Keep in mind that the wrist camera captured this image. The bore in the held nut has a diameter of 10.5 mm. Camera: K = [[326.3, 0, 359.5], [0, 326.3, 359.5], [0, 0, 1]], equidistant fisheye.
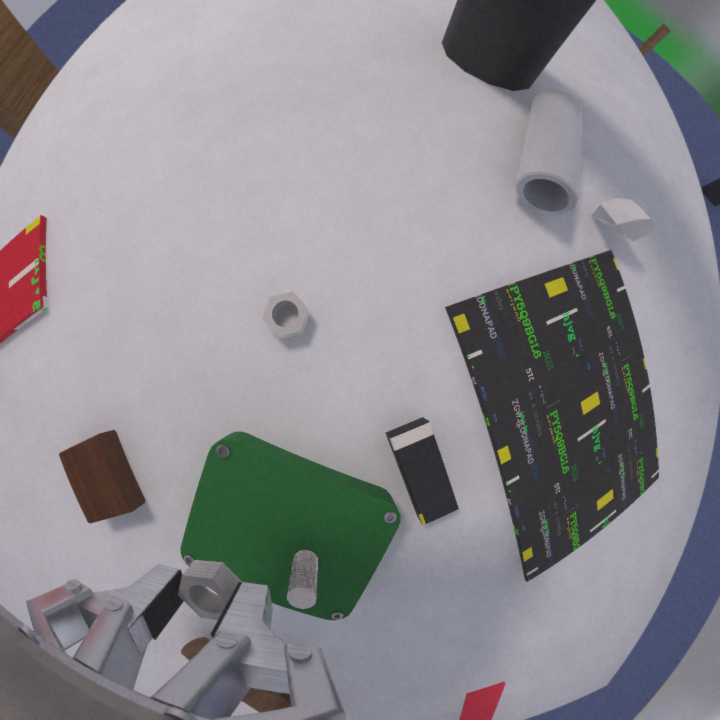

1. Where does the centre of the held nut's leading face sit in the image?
[216, 582]

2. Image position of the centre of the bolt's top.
[301, 599]

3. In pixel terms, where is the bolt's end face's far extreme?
[297, 608]

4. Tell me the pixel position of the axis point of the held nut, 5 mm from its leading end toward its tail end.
[210, 592]

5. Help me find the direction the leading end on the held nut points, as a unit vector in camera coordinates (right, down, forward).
[0.00, 0.00, 1.00]

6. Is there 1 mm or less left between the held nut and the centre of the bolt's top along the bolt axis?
no

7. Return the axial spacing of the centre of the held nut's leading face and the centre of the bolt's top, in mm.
12.1

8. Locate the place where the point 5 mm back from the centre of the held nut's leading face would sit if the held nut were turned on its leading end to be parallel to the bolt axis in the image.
[211, 592]

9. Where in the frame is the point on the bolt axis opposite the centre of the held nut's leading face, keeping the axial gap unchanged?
[298, 622]

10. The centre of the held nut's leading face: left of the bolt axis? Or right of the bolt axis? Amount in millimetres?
26.3 mm left

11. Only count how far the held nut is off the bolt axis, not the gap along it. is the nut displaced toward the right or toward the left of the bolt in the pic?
toward the left

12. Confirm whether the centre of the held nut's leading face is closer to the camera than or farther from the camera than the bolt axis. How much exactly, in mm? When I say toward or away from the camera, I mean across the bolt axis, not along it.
6.1 mm closer

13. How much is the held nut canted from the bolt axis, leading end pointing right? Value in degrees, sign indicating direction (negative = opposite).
4

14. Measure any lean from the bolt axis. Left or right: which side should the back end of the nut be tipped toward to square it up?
Right

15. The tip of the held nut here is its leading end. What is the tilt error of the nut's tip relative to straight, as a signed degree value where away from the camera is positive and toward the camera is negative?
-3°

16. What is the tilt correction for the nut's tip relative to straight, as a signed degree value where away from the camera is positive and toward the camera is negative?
+3°
